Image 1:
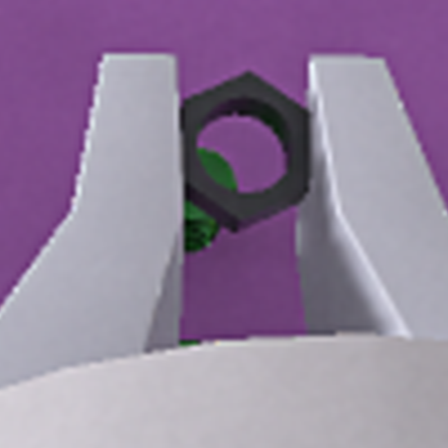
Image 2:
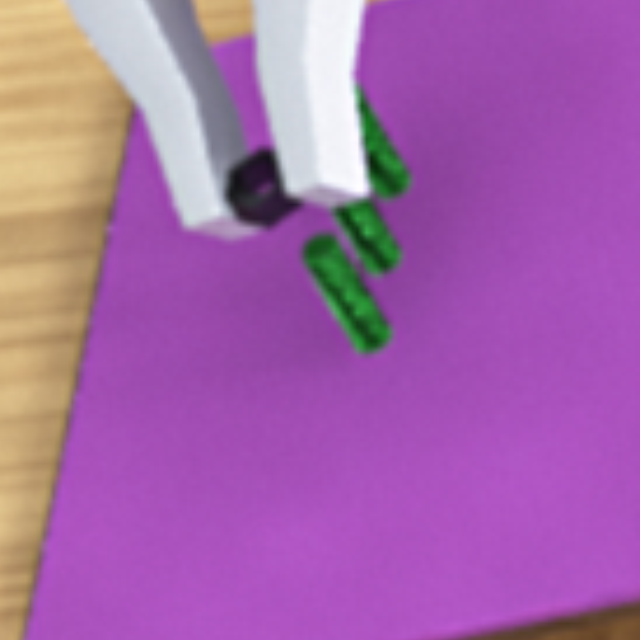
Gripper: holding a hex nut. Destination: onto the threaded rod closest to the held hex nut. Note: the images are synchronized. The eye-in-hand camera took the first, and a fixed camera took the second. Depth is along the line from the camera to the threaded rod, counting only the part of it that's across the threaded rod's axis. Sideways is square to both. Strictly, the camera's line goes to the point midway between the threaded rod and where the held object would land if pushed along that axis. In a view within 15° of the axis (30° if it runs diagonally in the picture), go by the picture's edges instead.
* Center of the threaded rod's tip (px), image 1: (200, 183)
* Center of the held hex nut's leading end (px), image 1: (238, 160)
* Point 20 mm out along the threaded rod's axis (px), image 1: (217, 133)
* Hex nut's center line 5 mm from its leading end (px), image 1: (245, 144)
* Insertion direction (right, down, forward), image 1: [0.00, 0.35, 0.94]
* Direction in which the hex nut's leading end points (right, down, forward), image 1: [-0.02, 0.40, 0.92]
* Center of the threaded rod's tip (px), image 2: (318, 246)
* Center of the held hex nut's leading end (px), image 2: (273, 200)
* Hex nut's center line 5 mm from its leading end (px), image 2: (257, 176)
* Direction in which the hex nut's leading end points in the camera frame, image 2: [0.43, 0.73, 0.53]
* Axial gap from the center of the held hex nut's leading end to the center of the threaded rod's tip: 1.00 cm
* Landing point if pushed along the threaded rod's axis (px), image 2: (303, 251)
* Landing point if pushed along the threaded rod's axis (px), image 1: (228, 183)

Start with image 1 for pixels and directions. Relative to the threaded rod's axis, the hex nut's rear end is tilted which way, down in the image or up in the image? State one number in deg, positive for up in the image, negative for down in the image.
3

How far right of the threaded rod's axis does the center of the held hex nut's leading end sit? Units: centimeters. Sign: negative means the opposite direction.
0.22

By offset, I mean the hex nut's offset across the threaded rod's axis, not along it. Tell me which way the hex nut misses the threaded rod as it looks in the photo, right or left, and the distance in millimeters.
Right, 2.2 millimeters

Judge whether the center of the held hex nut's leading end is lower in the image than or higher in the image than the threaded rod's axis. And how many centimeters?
0.00 cm

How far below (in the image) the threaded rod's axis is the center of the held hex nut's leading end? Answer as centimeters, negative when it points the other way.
0.00

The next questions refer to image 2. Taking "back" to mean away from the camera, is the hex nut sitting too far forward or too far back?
too far back
